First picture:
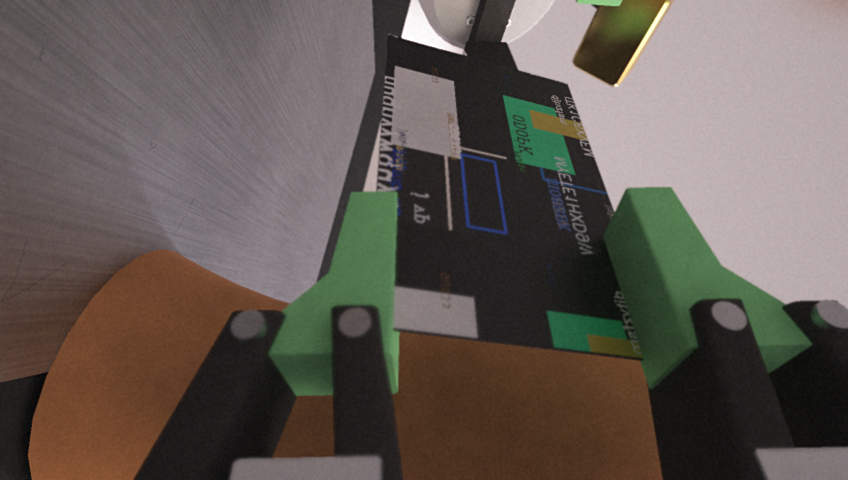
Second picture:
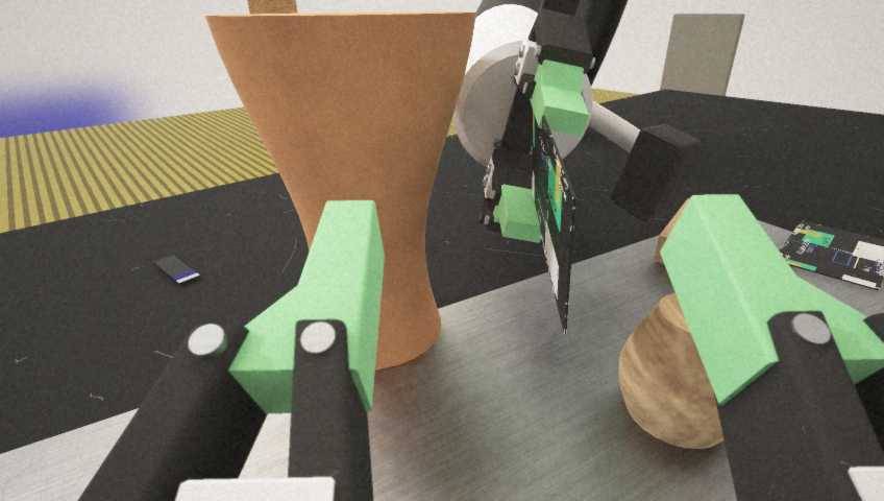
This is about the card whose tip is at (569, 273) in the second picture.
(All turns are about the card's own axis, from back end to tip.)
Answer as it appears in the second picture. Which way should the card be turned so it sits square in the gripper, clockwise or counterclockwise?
clockwise
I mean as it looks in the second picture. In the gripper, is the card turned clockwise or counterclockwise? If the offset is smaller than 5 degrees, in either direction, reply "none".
counterclockwise
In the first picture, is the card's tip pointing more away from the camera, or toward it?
away
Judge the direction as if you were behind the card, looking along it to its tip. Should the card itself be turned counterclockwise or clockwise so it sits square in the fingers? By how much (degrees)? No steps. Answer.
counterclockwise, 17 degrees
